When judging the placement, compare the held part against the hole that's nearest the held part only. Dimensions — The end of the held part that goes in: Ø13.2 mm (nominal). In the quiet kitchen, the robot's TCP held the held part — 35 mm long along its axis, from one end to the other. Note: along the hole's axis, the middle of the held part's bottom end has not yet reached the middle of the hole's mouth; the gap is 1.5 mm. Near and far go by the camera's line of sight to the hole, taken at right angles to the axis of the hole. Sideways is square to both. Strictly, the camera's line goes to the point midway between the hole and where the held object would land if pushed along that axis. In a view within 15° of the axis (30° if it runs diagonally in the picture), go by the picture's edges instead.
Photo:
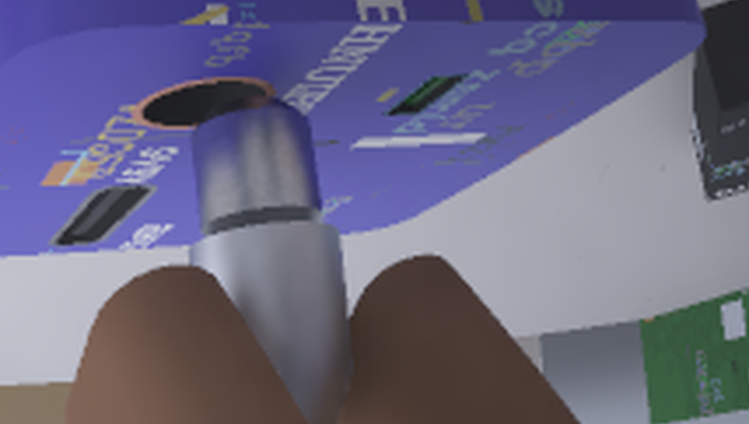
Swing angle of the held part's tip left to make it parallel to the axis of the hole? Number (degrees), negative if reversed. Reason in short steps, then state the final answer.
Tip at (247, 112)
20 mm back along its center line: (269, 301)
If it were straight, that would be at (274, 302)
The difference has a component of 4.7 px left
At about 9.54 px/mm, that's 4.7 / 9.54 = 0.5 mm
Its rear end leans asin(0.5 / 20) = 1° that way, so its tip points right
Answer: 1

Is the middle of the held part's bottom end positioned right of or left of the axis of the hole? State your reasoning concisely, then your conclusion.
Tip at (247, 112), hole at (203, 104)
Gap along the axis ≈ 1.5 mm
Pushed straight in, it lands at (244, 98)
Its miss has a component of 41.5 px right
Scale that way ≈ 9.1 px/mm
Offset = 41.5 / 9.1 = 4.6 mm
Answer: right

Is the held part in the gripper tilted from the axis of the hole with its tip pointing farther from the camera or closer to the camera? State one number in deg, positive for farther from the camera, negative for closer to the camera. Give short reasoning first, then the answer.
If it were straight, the held part would be seen about 73° from end-on
It's seen about 71° from end-on
Its rear end leans 73 - 71 = 2° closer to the camera, so its tip points farther from the camera
Answer: 2

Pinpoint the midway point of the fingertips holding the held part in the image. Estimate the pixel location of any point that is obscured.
(267, 344)

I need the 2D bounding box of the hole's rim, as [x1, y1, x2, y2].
[141, 80, 266, 126]

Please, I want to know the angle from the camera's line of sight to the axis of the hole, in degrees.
72

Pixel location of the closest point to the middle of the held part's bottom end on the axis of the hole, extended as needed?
(206, 118)
